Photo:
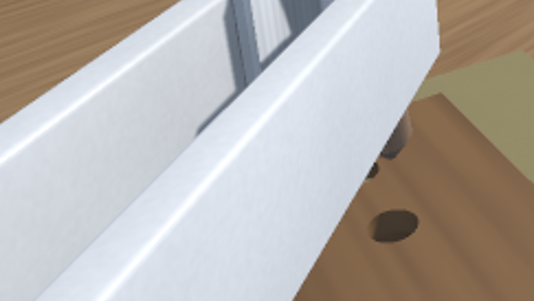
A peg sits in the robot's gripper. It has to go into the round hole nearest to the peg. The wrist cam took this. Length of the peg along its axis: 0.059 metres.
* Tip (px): (390, 155)
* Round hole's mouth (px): (392, 225)
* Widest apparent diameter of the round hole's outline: 53 px
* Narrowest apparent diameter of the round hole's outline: 32 px
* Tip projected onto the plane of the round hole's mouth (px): (399, 223)
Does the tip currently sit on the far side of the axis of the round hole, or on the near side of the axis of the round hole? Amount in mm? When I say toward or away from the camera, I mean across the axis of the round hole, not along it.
0 mm
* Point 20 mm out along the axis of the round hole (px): (378, 112)
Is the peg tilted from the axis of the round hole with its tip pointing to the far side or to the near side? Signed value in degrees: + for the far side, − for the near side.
14
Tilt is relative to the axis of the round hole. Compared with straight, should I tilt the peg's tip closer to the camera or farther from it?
Closer to the camera.
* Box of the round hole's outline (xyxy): [366, 209, 418, 243]
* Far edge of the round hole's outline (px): (390, 210)
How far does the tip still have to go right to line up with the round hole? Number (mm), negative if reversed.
-1
